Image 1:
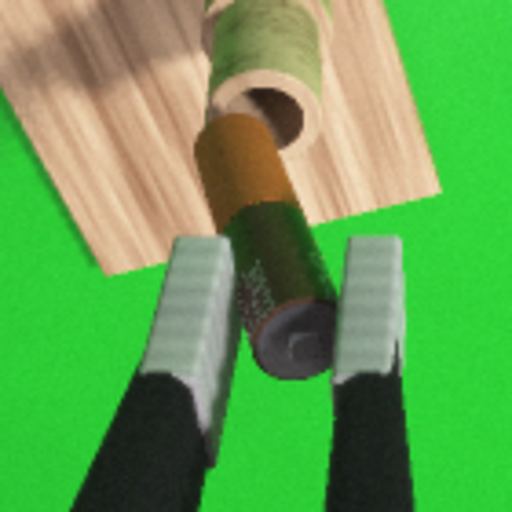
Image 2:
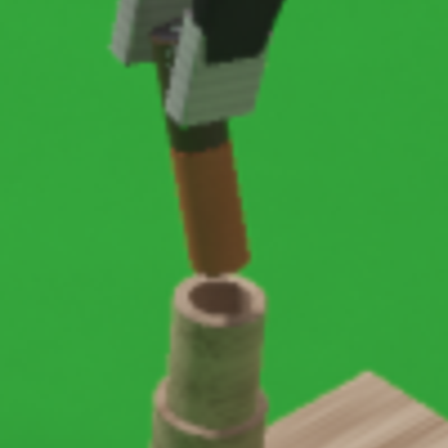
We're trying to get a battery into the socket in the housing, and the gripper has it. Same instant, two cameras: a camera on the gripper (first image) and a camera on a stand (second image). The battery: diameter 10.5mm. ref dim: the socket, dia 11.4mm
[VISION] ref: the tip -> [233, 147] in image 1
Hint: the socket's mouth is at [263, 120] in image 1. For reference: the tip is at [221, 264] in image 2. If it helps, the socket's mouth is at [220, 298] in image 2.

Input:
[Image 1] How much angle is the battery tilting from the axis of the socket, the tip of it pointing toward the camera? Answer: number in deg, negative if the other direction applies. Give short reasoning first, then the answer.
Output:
Tip at [233, 147]
30 mm back along its center line: [276, 268]
If it were straight, that would be at [220, 303]
The difference has a component of 31.1 px toward the camera
At about 6.58 px/mm, that's 31.1 / 6.58 = 4.7 mm
Its back end leans asin(4.7 / 30) = 9° that way, so its tip points away from the camera
=> -9
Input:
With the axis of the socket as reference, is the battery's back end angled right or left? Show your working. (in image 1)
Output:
Tip at [233, 147]
30 mm back along its center line: [276, 268]
If it were straight, that would be at [220, 303]
The difference has a component of 53.4 px right
At about 8.99 px/mm, that's 53.4 / 8.99 = 5.9 mm
Its back end leans asin(5.9 / 30) = 11° that way, so its tip points left
=> Right
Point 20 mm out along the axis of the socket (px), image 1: [260, 209]
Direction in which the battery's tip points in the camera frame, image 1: [-0.33, -0.43, 0.84]
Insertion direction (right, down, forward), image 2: [-0.03, 0.87, 0.50]
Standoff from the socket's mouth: 10.2 mm
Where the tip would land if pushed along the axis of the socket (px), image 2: [216, 312]
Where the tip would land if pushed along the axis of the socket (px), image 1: [236, 104]
